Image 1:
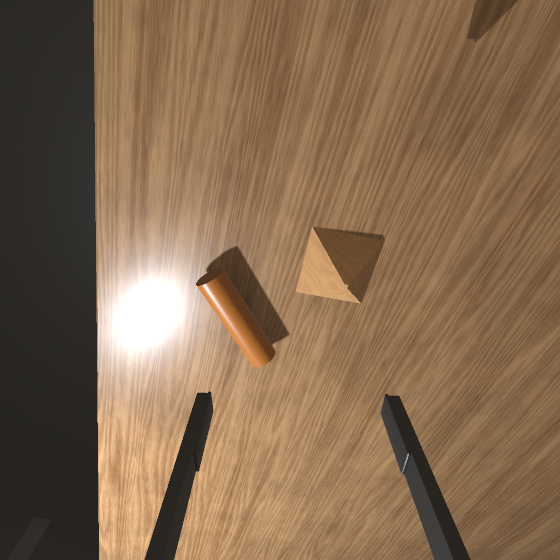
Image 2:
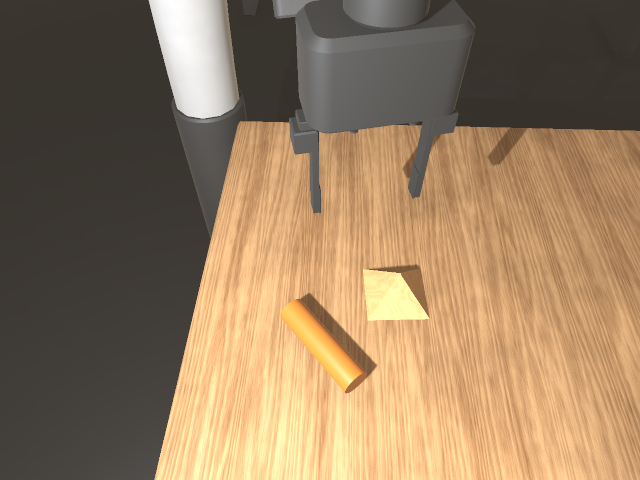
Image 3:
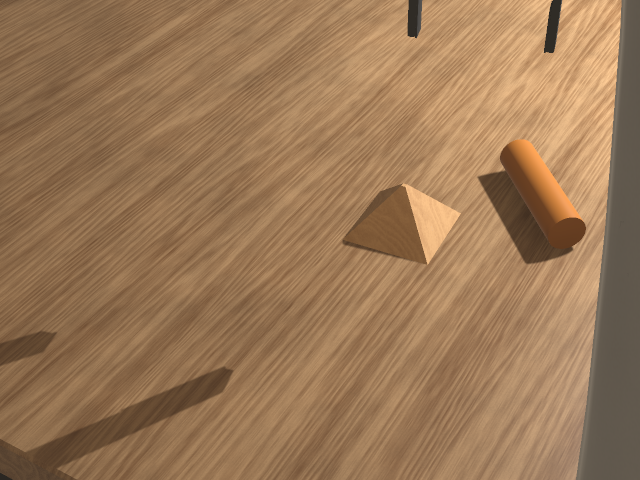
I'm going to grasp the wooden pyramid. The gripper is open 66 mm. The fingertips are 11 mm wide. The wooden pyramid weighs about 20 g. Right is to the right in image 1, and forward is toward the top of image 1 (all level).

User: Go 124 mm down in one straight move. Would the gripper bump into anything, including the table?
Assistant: Yes.
